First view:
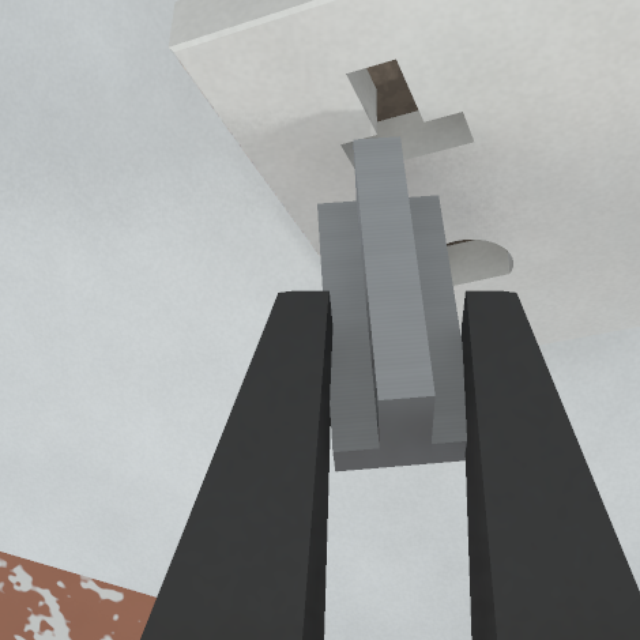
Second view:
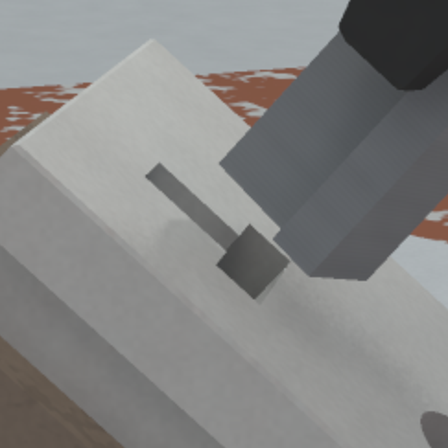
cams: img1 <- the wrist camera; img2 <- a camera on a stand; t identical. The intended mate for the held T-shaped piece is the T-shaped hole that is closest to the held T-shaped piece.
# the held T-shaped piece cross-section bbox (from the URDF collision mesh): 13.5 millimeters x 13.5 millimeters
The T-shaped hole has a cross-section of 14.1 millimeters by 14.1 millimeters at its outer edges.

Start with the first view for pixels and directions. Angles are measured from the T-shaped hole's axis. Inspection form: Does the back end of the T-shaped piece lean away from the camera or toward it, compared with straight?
The back end leans 2° toward the camera.

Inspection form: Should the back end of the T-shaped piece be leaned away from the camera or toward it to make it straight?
The back end should be leaned 2° away from the camera.

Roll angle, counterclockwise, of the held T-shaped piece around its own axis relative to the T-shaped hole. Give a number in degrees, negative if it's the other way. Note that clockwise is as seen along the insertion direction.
-19

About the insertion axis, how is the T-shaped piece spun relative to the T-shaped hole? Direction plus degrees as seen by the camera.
CW 19°

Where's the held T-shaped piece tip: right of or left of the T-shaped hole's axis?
left

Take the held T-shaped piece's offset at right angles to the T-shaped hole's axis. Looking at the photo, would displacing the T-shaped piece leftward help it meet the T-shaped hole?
No

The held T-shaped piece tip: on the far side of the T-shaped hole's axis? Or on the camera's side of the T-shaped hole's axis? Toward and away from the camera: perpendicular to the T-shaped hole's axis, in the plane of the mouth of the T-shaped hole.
far side

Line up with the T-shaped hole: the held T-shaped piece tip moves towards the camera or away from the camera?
towards

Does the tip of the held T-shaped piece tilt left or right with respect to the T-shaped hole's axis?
left

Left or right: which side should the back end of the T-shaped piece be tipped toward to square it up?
Left
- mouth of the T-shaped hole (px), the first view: [393, 114]
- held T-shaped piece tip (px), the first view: [377, 184]
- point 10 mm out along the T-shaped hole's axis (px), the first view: [396, 187]
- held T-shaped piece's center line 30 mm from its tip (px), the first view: [405, 430]
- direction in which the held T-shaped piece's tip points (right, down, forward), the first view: [-0.09, -0.85, 0.51]
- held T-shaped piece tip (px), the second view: [283, 221]
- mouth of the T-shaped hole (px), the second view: [214, 226]
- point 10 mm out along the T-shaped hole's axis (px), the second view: [293, 143]
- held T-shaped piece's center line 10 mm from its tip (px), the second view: [364, 134]
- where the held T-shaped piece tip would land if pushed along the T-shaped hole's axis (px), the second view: [240, 267]
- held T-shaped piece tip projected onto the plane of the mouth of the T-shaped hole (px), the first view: [377, 146]

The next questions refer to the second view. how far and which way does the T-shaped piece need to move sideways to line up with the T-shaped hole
3.9 mm left

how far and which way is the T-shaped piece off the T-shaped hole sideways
3.9 mm right
